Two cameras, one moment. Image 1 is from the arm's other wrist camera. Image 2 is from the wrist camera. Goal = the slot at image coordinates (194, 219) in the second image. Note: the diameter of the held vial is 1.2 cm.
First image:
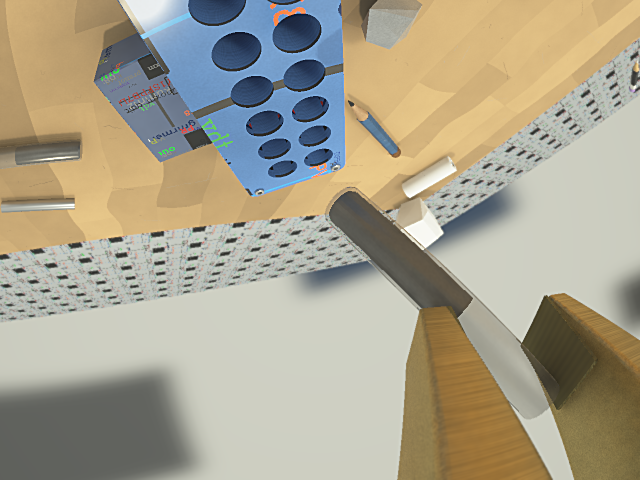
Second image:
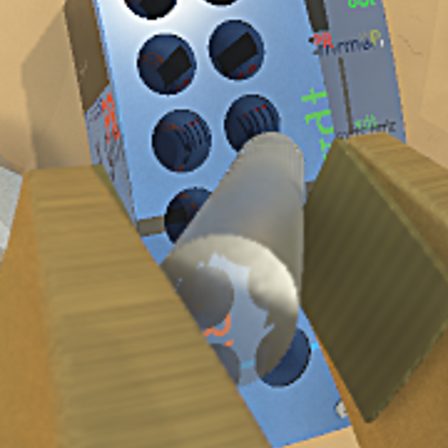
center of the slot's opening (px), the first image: (304, 76)
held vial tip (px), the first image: (339, 203)
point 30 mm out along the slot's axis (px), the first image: (336, 149)
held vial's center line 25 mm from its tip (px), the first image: (410, 267)
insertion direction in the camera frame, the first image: [-0.30, -0.92, 0.26]
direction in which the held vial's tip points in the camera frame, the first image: [-0.65, -0.66, 0.36]
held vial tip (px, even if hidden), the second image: (270, 168)
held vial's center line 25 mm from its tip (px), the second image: (261, 196)
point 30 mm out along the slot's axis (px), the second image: (237, 217)
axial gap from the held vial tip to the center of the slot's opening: 41.9 mm
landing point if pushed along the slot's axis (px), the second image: (203, 183)
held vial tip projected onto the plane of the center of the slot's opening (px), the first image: (297, 93)
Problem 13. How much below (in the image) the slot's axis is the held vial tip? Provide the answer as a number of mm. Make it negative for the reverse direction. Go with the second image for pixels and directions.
-7.4
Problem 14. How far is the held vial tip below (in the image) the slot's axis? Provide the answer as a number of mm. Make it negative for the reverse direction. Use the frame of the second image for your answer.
-7.4
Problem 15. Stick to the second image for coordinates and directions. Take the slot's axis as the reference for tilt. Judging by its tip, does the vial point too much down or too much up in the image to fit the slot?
up
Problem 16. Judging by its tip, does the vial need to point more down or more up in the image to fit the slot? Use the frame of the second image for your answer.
down
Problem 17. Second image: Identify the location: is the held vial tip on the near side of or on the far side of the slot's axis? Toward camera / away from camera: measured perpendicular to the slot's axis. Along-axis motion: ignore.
far side
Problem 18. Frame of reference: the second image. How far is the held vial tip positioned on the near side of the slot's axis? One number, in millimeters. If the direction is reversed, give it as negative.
-2.7
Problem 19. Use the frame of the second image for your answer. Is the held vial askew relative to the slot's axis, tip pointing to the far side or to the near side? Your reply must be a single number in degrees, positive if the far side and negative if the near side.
24.4
